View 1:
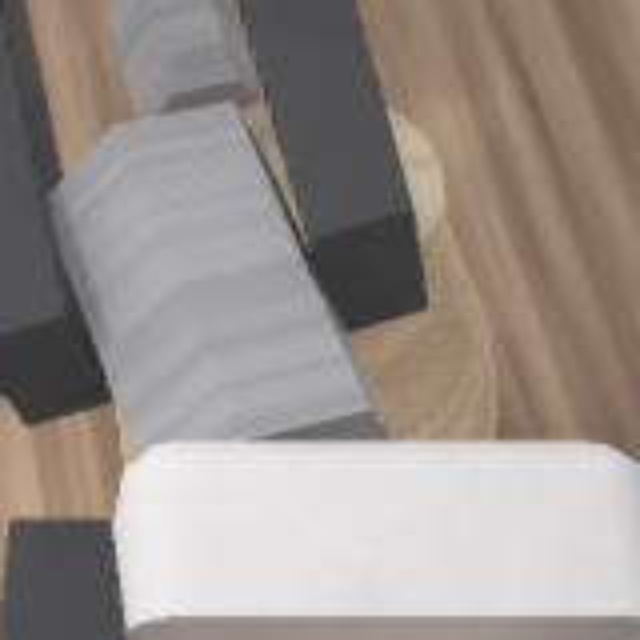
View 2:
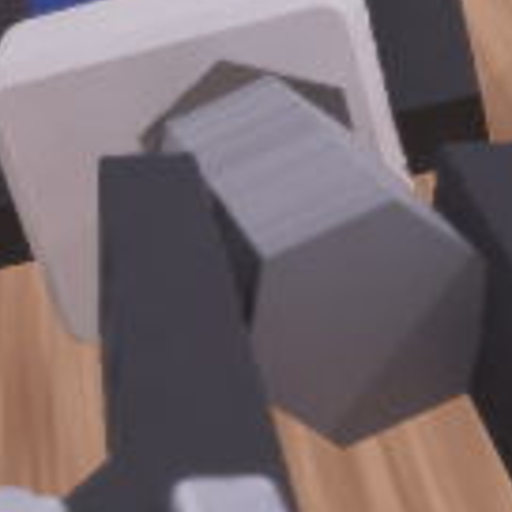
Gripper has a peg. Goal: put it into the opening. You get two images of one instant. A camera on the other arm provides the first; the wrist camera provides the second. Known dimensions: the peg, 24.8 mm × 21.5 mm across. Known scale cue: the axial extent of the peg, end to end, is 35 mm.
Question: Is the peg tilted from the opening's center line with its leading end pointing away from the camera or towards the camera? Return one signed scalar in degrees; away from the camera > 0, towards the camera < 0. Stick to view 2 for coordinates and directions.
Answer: 4
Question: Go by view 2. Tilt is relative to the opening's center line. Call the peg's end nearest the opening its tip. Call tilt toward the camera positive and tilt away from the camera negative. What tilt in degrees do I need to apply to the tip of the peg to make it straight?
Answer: +4°
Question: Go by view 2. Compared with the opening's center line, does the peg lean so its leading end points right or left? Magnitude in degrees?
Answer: left, 17 degrees
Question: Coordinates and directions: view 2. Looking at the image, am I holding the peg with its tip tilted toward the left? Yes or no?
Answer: Yes
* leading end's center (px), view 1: (279, 476)
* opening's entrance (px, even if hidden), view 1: (281, 514)
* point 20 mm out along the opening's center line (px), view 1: (268, 325)
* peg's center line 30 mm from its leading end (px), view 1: (172, 219)
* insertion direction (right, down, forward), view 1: [0.00, 0.92, -0.38]
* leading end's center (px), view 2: (252, 182)
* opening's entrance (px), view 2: (252, 168)
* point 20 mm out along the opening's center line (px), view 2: (251, 253)
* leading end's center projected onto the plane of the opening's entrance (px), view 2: (252, 167)
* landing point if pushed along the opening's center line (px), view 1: (281, 514)
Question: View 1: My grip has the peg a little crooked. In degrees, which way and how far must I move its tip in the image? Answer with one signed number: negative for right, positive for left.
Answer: 17°
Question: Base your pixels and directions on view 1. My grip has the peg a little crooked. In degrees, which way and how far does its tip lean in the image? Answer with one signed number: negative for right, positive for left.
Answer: -17°
